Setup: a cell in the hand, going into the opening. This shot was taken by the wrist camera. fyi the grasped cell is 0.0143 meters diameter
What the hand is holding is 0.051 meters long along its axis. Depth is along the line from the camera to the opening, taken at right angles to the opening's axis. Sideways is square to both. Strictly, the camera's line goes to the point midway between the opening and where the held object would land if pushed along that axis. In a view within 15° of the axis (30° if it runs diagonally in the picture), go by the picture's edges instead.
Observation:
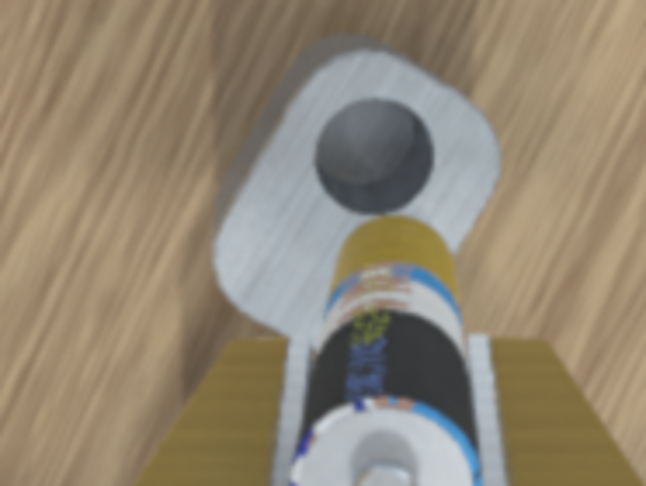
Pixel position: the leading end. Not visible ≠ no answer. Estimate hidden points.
(394, 270)
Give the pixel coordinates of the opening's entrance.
(375, 157)
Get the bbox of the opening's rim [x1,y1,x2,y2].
[315, 98, 434, 215]
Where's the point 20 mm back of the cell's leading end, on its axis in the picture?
(392, 334)
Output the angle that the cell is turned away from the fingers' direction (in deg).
16
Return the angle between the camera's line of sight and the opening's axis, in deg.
15
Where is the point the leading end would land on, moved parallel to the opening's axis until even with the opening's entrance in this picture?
(369, 214)
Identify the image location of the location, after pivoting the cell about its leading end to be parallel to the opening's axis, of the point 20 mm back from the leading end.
(423, 334)
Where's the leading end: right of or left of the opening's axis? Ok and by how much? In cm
0.4 cm left
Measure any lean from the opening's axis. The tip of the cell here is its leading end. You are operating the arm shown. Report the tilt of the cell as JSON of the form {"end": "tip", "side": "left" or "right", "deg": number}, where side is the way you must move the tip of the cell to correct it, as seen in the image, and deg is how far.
{"end": "tip", "side": "left", "deg": 8}
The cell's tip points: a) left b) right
b
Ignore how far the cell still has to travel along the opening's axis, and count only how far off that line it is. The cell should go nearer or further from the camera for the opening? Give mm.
Nearer, 7 mm.
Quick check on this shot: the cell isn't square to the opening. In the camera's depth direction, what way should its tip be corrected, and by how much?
Toward the camera, 4°
